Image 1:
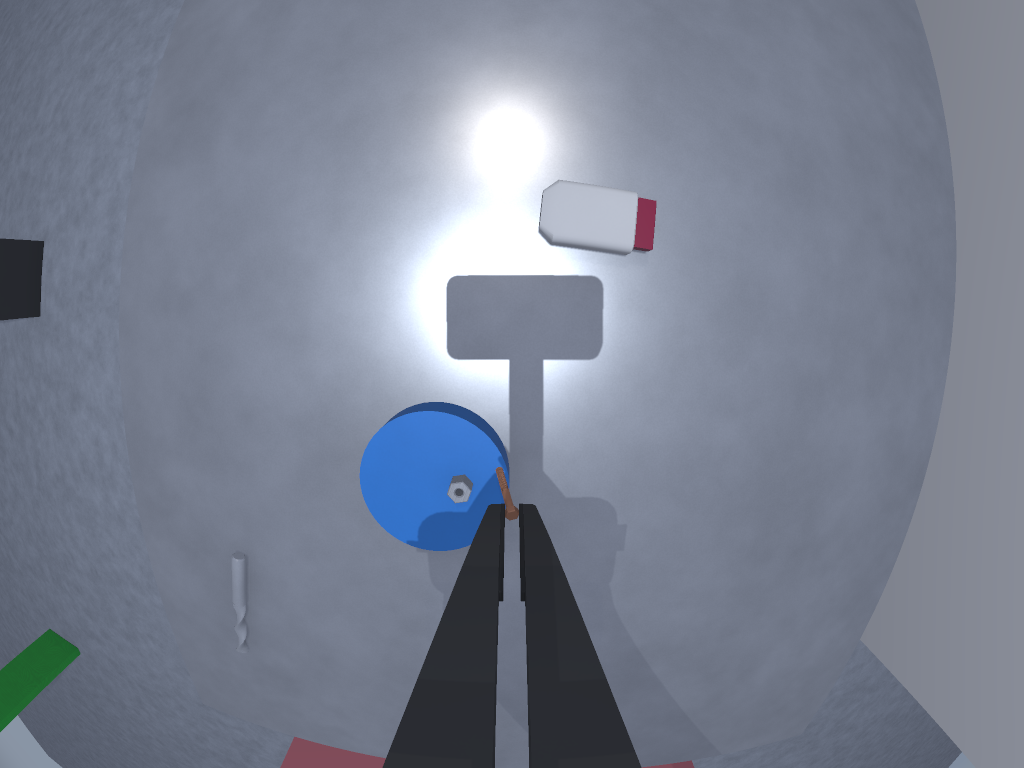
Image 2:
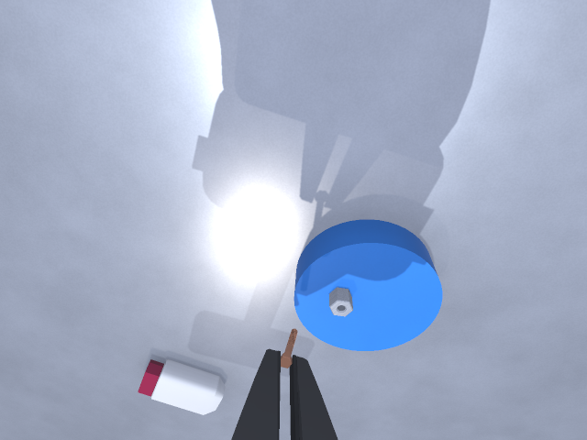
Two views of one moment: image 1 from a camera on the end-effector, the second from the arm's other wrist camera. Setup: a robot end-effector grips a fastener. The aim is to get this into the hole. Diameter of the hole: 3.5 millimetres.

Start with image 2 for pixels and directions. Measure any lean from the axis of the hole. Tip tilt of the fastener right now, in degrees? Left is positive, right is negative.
-4°
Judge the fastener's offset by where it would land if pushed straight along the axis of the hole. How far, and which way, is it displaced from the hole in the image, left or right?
20.9 mm left
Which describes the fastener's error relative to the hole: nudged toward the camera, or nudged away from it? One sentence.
It's nudged away from the camera.
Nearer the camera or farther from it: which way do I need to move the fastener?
Nearer the camera.
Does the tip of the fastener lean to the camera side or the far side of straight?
It leans to the far side, by 21°.
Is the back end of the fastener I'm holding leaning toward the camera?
Yes.
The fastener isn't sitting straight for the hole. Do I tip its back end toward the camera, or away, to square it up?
Away
